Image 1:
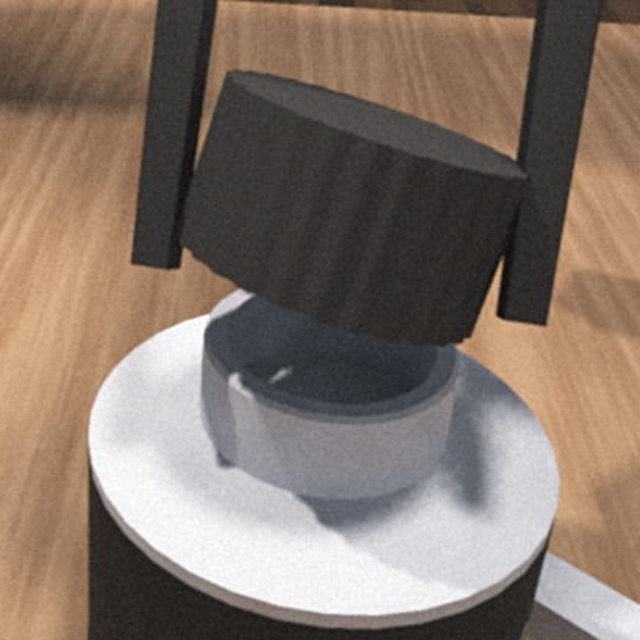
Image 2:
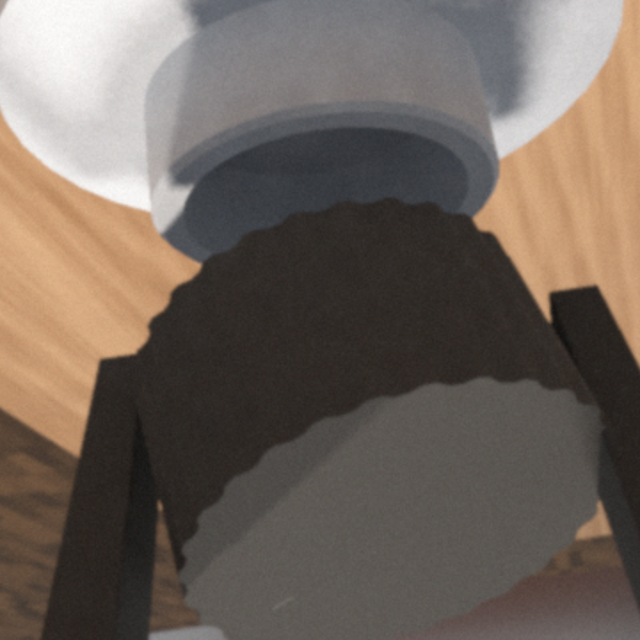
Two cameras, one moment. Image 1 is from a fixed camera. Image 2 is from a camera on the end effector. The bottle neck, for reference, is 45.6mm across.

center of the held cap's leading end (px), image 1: x=322, y=275
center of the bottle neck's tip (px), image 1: x=330, y=338
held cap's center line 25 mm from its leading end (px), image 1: x=372, y=134
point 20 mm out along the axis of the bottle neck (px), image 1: x=342, y=241
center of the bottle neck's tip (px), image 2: x=325, y=205
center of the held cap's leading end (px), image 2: x=329, y=348
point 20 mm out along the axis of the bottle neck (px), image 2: x=346, y=347
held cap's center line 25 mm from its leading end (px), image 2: x=394, y=511
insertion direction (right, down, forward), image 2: [-0.08, -0.87, 0.48]
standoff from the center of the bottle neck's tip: 17 mm
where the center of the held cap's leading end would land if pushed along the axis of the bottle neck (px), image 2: x=312, y=232
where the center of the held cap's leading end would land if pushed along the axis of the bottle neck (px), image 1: x=312, y=359
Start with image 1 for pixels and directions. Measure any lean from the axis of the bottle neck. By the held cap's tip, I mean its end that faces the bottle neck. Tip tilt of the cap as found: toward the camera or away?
As found, the tip is tilted 16° toward the camera.
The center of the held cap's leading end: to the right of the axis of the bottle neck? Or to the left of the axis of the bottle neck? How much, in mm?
left, 3 mm
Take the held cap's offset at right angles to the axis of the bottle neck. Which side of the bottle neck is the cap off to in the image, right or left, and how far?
Left, 3 mm
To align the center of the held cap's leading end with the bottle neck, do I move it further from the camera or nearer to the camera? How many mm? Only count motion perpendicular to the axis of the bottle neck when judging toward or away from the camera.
further, 7 mm
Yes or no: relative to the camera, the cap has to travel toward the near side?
No
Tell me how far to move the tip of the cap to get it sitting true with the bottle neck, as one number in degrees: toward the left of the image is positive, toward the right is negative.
-12°
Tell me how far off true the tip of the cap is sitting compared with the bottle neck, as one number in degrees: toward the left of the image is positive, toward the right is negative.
12°
